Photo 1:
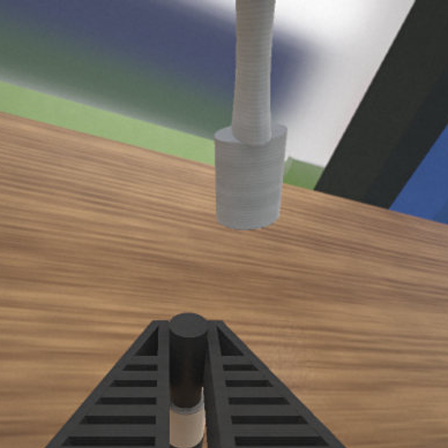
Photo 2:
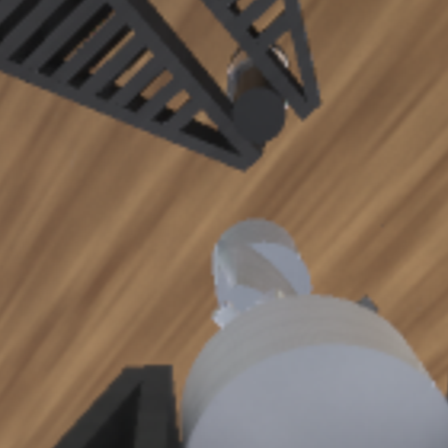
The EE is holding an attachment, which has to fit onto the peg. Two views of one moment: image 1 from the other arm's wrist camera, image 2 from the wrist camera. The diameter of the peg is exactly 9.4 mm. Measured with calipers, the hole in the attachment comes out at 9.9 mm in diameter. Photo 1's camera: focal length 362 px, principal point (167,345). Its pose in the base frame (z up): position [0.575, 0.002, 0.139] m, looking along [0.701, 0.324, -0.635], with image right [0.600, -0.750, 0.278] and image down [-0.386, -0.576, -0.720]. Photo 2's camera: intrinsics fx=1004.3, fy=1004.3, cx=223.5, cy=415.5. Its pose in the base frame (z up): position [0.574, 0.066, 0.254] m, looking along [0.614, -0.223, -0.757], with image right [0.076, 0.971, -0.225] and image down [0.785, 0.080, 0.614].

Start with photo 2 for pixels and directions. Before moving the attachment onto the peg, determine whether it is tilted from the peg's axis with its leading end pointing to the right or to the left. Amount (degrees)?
left, 5 degrees

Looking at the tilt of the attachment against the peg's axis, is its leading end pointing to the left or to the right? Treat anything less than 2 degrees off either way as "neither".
left

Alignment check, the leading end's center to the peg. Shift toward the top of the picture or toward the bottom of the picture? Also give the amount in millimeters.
up, 19.5 mm

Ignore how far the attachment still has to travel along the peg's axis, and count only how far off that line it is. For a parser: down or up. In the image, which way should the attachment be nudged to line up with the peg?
up

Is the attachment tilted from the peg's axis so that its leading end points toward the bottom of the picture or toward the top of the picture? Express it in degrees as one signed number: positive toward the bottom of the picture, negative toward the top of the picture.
+5

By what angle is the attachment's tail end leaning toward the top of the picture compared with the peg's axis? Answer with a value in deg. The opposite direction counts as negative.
+5
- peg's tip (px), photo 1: (188,324)
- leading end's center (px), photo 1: (247,216)
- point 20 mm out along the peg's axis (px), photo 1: (192,247)
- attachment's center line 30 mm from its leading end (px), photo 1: (253,49)
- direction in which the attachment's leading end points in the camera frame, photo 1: [0.11, 0.72, 0.68]
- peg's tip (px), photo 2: (258,115)
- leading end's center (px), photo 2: (255,261)
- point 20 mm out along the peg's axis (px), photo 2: (258,140)
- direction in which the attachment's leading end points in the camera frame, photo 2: [-0.05, -0.38, 0.92]
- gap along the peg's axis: 20.2 mm
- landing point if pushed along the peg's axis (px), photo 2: (255,226)
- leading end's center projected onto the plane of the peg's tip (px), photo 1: (235,290)

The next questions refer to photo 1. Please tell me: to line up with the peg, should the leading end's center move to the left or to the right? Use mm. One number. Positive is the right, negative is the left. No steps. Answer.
-10.8

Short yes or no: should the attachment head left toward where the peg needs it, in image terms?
Yes
